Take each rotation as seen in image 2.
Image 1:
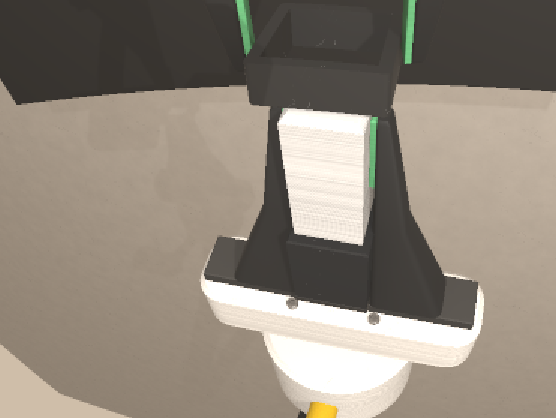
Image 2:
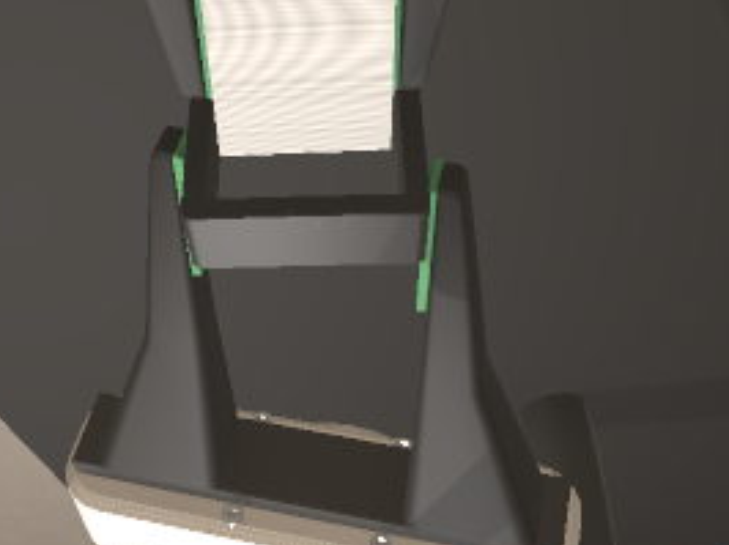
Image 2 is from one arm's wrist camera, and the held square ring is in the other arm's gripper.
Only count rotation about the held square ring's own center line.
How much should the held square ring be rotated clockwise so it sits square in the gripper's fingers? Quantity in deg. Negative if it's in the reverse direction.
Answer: 13

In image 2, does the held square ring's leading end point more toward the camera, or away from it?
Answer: Toward

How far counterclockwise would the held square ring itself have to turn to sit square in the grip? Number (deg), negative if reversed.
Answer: -13
